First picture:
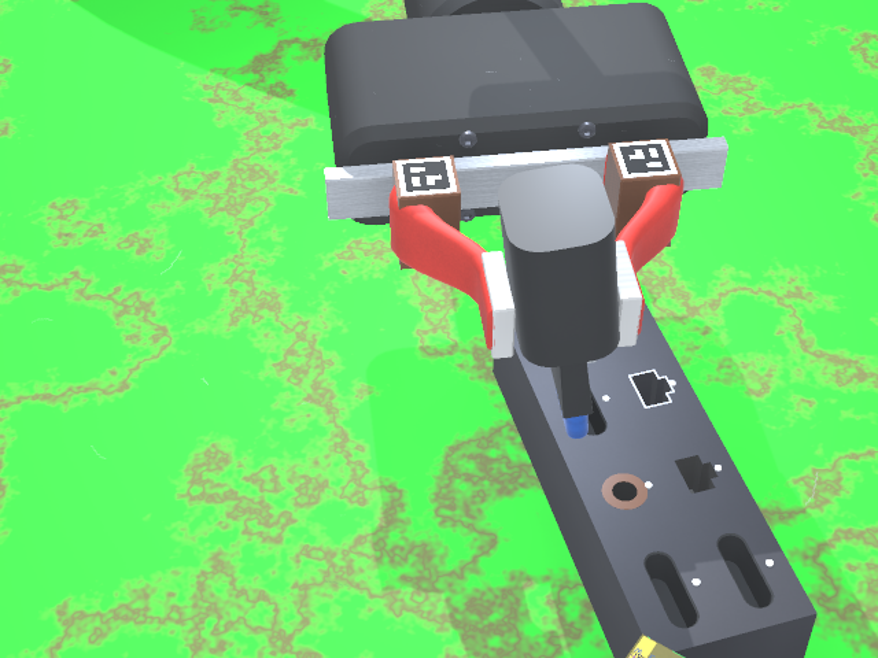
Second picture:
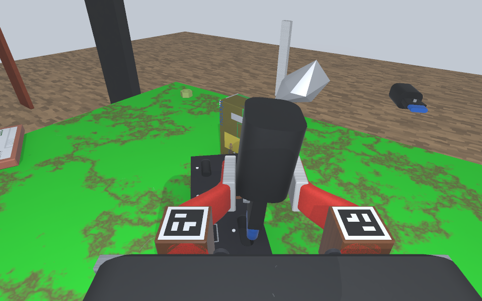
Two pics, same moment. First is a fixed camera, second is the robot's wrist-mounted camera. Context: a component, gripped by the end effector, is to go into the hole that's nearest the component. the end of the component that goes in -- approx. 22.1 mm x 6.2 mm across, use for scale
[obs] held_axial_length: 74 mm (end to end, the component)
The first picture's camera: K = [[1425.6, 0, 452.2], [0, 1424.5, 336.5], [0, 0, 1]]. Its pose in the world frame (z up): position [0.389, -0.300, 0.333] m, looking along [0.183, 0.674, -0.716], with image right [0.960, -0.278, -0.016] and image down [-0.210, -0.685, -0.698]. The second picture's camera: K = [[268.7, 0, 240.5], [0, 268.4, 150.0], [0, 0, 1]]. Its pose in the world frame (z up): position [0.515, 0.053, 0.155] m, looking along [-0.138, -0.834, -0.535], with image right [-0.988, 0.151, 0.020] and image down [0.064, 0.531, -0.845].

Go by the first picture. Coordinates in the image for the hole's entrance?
[583, 404]
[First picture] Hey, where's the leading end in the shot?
[572, 411]
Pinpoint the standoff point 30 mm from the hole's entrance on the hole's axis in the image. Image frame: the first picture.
[588, 329]
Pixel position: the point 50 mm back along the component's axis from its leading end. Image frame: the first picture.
[561, 279]
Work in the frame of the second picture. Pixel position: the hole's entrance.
[245, 229]
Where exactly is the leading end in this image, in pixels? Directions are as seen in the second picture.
[251, 225]
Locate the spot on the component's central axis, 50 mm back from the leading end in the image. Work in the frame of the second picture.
[265, 157]
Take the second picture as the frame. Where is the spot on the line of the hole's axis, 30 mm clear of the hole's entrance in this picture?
[246, 190]
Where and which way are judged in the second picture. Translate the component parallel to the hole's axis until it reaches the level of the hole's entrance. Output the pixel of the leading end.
[251, 226]
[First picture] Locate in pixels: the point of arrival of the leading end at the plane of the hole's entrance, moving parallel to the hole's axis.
[571, 412]
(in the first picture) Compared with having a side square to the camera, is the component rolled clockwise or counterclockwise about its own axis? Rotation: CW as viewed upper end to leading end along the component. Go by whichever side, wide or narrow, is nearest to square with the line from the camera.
Counterclockwise
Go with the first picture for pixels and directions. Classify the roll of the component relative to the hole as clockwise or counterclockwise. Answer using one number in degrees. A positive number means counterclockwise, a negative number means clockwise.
-9
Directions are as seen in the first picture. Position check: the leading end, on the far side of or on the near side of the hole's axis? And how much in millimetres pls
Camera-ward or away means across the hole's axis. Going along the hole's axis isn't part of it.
Near side, 3.5 mm
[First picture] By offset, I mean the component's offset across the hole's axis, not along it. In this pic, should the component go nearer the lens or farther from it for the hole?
Farther
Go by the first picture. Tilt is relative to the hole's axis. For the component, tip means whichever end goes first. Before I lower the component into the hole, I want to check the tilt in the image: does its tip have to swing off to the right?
No
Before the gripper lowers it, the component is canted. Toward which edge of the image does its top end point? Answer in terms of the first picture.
Left
